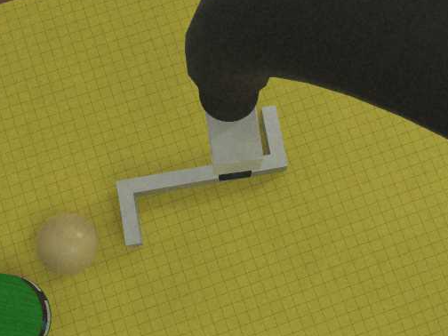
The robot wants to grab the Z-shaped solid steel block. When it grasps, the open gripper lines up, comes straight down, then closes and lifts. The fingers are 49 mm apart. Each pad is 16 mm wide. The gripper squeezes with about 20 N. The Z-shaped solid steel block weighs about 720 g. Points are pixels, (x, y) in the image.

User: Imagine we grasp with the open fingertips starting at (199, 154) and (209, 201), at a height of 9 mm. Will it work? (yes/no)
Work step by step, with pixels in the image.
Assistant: Way in: clear.
The fingers overlap it by 15 mm from their tips.
Width at the pads: 14 mm
Once gripped, the pads press on it head-on.
Weight: about 720 g
Center of mass: (202, 175), 2 mm horizontally from the middle of where it's gripped
The pads can hold that.
Answer: yes
